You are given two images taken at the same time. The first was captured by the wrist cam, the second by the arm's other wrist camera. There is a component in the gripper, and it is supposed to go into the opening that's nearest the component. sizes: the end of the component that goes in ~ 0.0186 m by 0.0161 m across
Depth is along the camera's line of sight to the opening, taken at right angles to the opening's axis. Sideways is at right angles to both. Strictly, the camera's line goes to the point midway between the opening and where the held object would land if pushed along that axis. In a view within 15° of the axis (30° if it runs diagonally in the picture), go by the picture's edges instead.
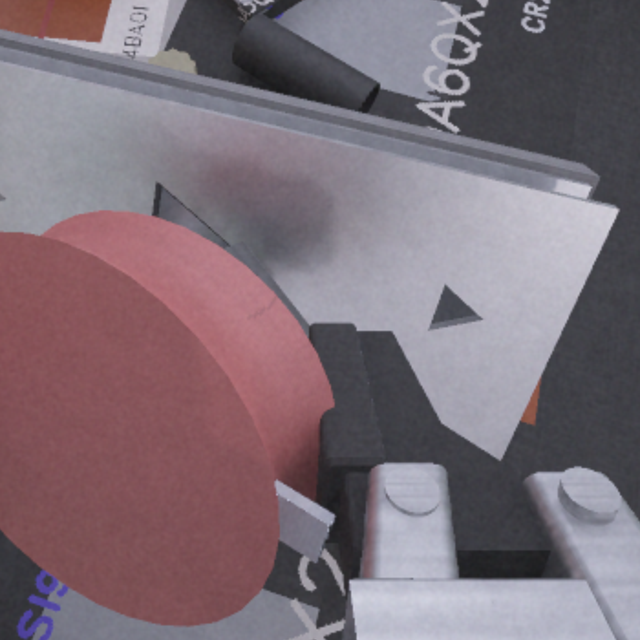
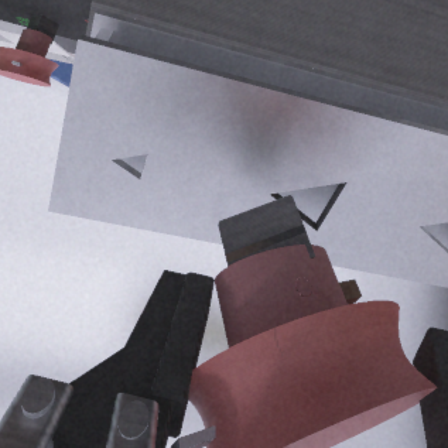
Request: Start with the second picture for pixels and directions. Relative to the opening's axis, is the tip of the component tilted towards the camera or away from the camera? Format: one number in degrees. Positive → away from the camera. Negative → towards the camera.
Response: -13
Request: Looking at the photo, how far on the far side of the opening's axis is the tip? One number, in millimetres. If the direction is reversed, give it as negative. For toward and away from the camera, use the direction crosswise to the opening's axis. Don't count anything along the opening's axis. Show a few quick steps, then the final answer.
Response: The second picture: tip at (257, 216), opening at (311, 203)
The first picture: tip at (258, 304), opening at (181, 243)
Let g be the gap along the axis, d the offset away from the second picture's camera, and s the offset to the right in the second picture
s ≈ -14.1 mm
In the second picture it looks 1.5 mm out along the axis: 0.79 g + 0.62 d + 0.04 s = 1.5
In the first picture it looks 0.4 mm out along the axis: 0.49 g - 0.57 d + 0.66 s = 0.4
Solving: g = 9.5 mm, d = -8.8 mm
=> -8.8
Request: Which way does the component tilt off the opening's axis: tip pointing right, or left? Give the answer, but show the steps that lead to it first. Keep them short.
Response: Tip at (257, 216)
30 mm back along its center line: (302, 361)
If it were straight, that would be at (259, 357)
The difference has a component of 41.1 px right
At about 5.23 px/mm, that's 41.1 / 5.23 = 7.9 mm
Its tail end leans asin(7.9 / 30) = 15° that way, so its tip points left
=> Left
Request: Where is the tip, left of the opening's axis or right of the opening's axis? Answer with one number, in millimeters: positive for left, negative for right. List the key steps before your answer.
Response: Tip at (257, 216), opening at (311, 203)
Gap along the axis ≈ 9.7 mm
Pushed straight in, it lands at (257, 184)
Its miss has a component of 52.4 px left
Scale that way ≈ 3.72 px/mm
Offset = 52.4 / 3.72 = 14.1 mm
=> 14.1
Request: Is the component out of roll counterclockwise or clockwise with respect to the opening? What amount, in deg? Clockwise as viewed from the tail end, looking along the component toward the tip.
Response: 2 deg clockwise
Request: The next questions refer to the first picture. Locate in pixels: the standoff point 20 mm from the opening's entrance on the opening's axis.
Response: (141, 296)
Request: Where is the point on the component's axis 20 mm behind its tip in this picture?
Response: (188, 348)
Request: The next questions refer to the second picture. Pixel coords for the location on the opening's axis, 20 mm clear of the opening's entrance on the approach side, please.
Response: (321, 275)
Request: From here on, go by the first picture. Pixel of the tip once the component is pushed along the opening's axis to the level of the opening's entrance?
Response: (268, 278)
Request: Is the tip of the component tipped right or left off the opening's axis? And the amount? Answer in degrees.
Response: 20 deg right
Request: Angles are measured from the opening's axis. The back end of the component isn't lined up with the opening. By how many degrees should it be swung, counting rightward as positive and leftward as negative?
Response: +20°
